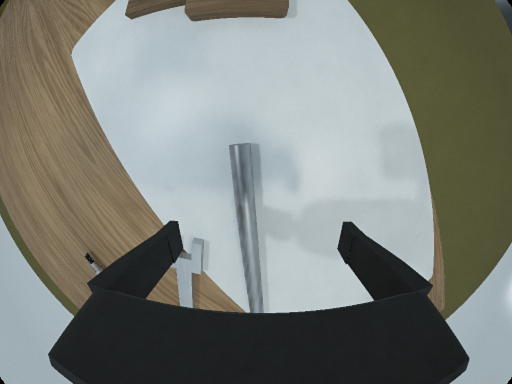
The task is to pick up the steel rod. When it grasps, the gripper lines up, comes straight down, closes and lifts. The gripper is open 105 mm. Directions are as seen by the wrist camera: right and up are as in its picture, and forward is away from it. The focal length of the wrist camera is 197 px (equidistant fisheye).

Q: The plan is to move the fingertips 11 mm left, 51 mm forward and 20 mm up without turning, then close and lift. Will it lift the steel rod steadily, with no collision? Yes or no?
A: No
